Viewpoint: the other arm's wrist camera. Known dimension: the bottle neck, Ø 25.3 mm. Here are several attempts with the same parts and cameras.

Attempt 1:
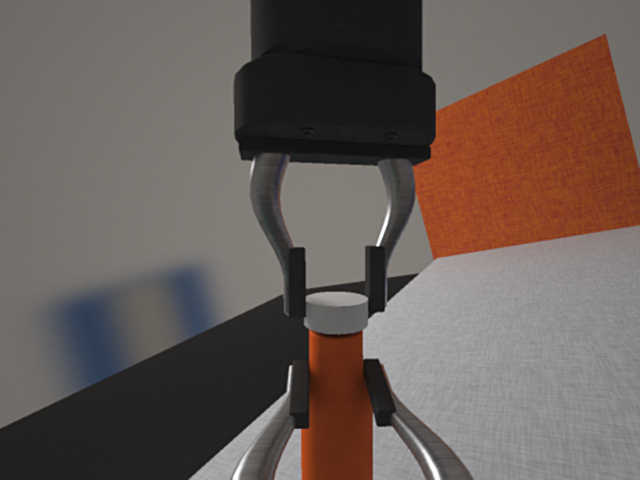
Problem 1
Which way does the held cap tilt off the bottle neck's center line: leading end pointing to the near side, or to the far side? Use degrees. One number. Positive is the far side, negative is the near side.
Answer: 0

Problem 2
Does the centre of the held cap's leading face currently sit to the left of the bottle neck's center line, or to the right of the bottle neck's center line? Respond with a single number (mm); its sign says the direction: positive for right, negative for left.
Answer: 0.0

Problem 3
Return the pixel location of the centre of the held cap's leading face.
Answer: (336, 323)

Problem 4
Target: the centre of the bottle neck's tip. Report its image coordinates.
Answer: (336, 329)

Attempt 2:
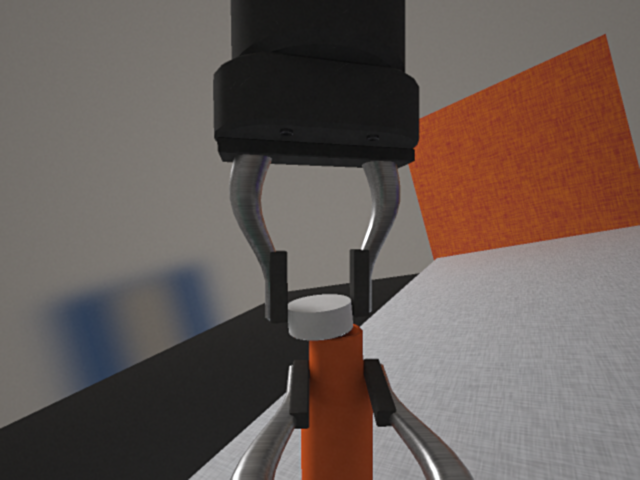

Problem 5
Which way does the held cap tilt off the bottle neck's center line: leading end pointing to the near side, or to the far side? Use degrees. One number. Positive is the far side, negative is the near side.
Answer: 1

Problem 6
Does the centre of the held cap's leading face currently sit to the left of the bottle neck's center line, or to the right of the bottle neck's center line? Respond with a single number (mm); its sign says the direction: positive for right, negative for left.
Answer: -7.0

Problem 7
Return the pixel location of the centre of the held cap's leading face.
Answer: (321, 327)

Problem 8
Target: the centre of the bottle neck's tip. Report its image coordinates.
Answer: (336, 329)

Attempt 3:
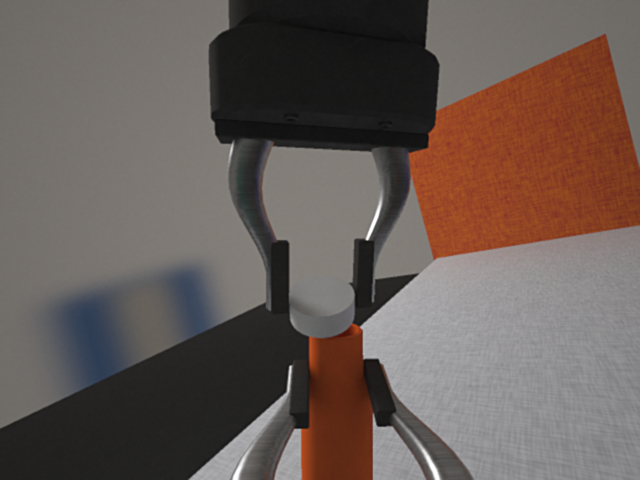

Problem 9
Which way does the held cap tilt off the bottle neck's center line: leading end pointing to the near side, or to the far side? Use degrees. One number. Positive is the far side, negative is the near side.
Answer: 26

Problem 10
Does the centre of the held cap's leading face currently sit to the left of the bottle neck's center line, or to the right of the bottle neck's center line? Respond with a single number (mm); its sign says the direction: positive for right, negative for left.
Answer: -6.5

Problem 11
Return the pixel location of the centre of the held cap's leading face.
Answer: (322, 314)

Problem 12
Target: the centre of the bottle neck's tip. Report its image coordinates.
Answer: (336, 329)

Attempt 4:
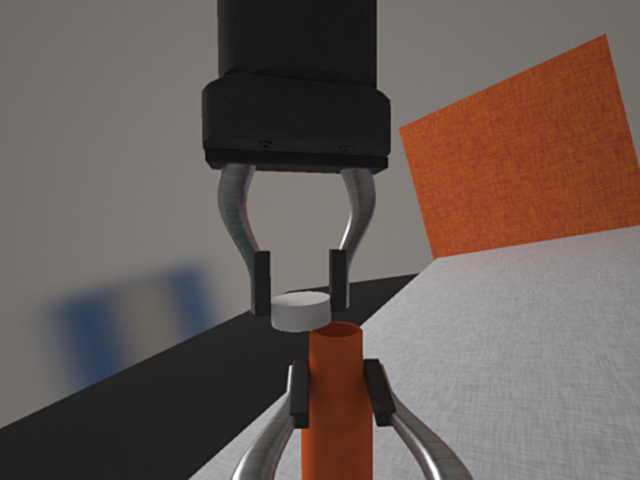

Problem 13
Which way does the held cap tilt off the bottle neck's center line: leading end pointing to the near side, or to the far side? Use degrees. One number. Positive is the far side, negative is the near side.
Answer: 1

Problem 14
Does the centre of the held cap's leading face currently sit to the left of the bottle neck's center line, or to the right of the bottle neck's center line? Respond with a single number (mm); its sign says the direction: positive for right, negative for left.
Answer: -16.7

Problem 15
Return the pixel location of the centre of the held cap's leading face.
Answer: (301, 321)

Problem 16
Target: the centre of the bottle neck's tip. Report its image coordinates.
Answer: (336, 329)

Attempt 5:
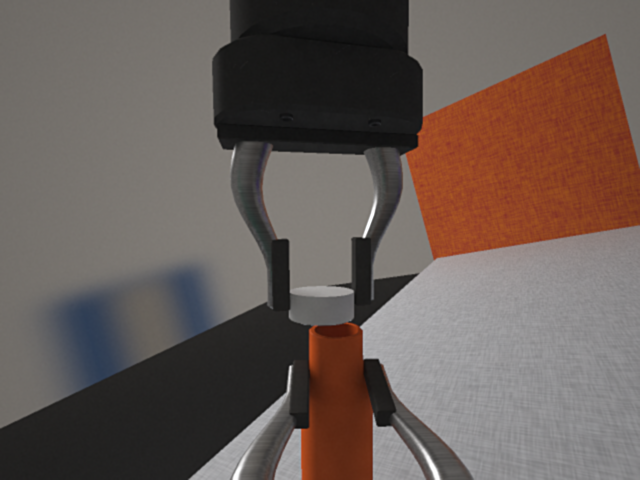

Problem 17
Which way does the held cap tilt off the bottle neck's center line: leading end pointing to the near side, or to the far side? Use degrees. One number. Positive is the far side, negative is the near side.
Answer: -2

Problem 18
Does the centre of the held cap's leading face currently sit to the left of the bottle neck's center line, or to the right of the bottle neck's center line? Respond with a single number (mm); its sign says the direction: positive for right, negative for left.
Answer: -6.8

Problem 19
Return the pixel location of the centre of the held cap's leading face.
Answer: (321, 316)

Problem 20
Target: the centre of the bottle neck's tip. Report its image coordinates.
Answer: (336, 329)

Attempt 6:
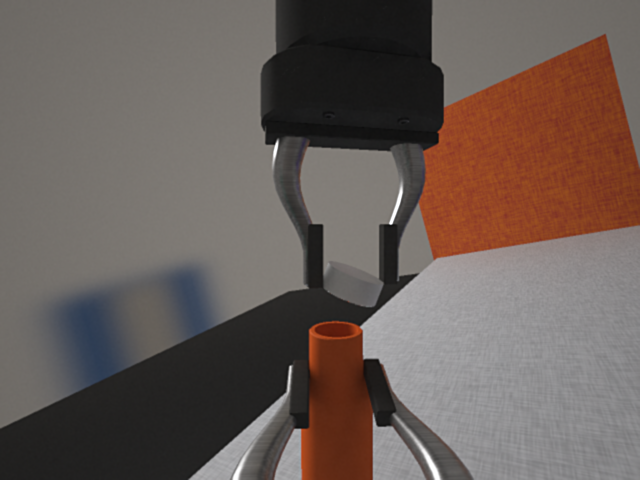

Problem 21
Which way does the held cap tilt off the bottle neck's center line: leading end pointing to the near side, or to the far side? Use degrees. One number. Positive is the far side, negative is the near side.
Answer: 3

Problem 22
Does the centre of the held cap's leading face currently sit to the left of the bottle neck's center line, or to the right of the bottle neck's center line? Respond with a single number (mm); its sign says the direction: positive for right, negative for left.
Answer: 5.7

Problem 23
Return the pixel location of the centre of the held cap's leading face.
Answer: (347, 293)

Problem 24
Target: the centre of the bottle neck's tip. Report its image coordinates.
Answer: (336, 329)

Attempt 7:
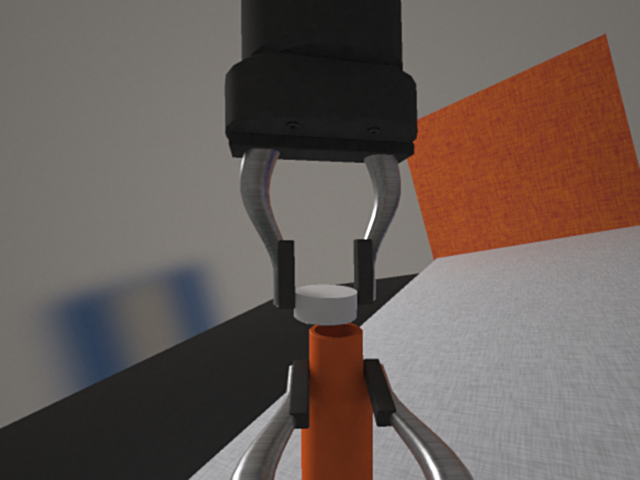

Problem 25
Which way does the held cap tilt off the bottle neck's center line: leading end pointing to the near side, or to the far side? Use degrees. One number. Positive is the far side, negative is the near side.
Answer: 1

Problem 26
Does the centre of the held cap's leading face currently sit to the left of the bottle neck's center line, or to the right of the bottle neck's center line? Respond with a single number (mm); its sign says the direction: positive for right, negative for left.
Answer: -5.1

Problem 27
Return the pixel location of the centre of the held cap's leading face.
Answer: (325, 315)

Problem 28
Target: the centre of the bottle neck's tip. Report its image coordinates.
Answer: (336, 329)

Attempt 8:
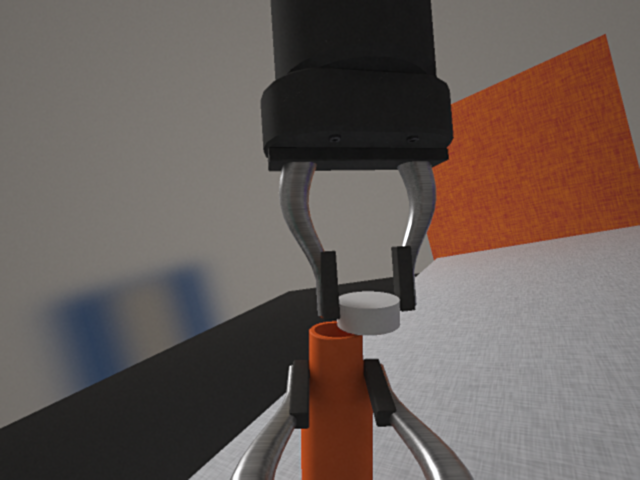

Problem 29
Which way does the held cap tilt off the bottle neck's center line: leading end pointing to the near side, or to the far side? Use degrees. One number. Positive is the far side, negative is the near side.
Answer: 2

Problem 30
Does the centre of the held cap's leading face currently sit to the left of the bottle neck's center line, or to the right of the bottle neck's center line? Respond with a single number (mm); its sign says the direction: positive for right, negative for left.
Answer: 15.3

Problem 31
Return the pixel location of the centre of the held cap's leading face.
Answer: (368, 323)

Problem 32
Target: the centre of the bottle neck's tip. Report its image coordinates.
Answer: (336, 329)
